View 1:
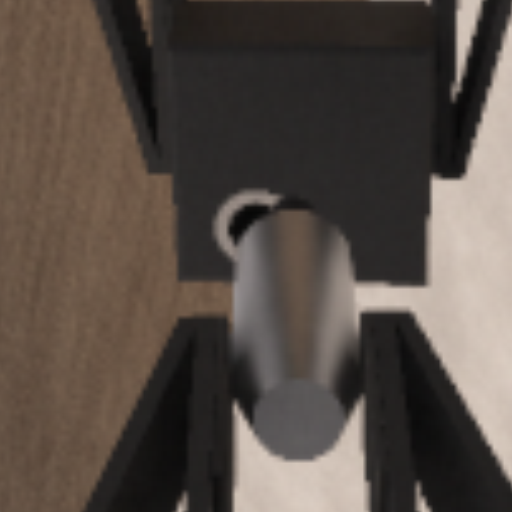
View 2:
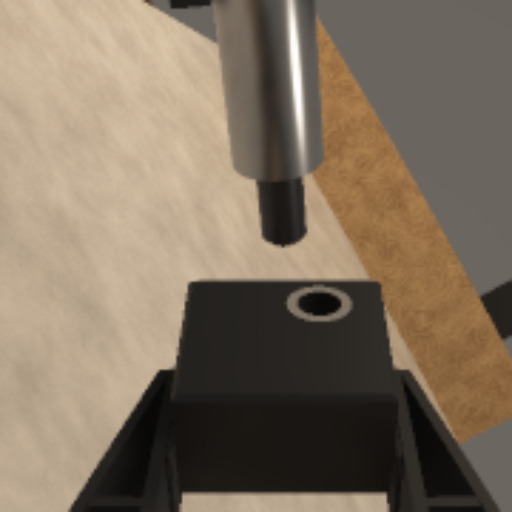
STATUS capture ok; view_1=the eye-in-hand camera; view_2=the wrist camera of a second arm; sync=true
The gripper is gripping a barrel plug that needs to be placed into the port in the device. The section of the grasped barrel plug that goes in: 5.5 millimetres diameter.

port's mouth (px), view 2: x=319, y=303
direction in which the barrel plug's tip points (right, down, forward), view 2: [0.07, 0.71, 0.70]
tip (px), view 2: x=284, y=238
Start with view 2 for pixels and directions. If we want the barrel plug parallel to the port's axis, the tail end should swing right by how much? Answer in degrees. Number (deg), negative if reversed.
4
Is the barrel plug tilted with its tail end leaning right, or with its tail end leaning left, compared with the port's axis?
left
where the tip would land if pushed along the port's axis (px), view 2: x=284, y=335
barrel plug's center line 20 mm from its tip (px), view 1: x=294, y=303
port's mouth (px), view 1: x=256, y=229
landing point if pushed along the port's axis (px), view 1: x=300, y=162
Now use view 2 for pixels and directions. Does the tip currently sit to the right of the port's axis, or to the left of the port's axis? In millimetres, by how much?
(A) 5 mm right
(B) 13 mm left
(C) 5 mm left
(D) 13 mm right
C
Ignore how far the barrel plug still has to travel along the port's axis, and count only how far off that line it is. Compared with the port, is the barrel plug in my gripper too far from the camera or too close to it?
It's too close to the camera.
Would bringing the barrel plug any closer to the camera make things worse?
Yes
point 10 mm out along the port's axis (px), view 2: x=320, y=239
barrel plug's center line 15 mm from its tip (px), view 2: x=275, y=128
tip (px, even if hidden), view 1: x=292, y=221
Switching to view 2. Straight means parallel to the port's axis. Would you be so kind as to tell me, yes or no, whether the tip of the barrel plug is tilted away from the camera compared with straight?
Yes
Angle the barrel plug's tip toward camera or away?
toward
